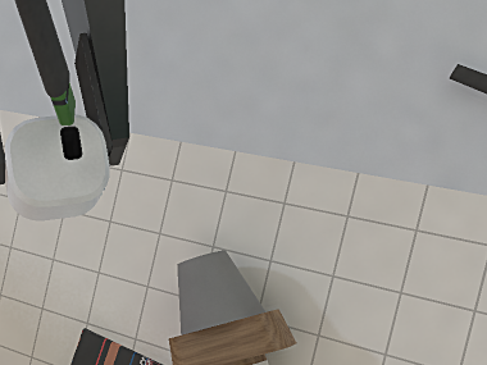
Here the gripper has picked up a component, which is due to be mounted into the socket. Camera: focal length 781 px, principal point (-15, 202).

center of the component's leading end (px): (67, 113)
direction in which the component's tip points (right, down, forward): [0.27, 0.46, 0.84]
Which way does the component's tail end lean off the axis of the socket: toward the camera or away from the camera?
away
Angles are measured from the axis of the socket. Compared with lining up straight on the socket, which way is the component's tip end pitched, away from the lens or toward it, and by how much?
Toward the lens, 10°
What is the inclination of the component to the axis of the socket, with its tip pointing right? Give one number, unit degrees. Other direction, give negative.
19
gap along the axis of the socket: 1.3 mm
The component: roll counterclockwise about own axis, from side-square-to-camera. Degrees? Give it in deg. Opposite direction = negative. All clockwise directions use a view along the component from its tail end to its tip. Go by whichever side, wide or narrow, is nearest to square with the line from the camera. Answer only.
-19
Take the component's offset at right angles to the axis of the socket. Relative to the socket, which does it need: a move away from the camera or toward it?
toward
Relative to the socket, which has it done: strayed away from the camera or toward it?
away
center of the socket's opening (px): (71, 142)
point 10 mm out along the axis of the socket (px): (75, 128)
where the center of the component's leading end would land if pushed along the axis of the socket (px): (67, 115)
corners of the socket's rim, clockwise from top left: (59, 127), (78, 125), (83, 158), (64, 160)
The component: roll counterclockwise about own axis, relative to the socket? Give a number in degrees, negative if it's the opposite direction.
-12
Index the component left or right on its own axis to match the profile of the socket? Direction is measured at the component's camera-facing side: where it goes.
right
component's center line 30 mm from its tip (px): (41, 31)
